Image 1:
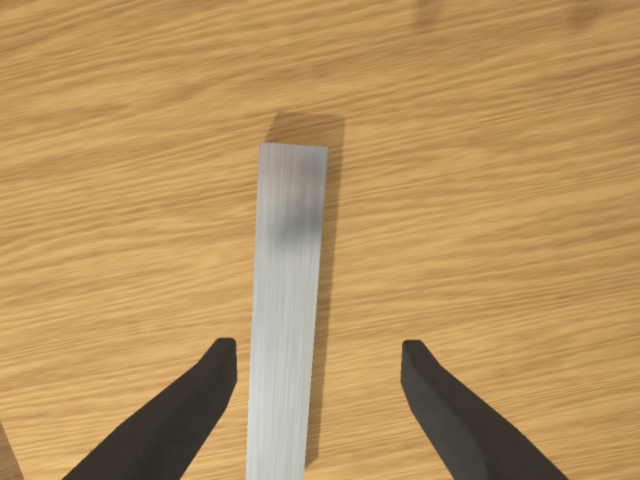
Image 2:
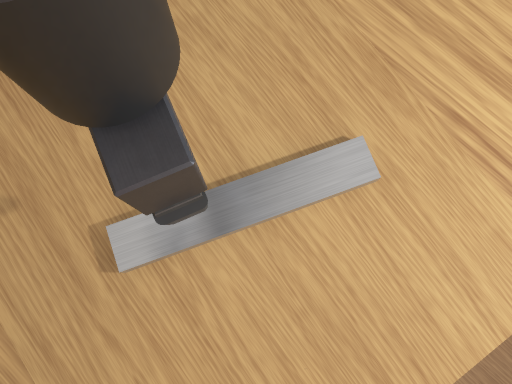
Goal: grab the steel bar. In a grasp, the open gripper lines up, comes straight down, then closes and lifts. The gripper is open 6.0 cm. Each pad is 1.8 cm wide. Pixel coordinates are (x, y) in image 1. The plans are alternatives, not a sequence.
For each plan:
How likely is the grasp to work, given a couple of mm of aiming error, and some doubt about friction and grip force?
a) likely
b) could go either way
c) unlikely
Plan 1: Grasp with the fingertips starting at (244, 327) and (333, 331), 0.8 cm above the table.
a
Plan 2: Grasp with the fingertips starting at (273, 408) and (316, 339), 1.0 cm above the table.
c
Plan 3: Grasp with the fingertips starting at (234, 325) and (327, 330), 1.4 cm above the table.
b
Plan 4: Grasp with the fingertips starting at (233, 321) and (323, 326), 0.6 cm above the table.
a
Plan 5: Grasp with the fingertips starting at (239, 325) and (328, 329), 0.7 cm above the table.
a
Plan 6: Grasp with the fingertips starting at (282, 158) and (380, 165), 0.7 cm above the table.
c
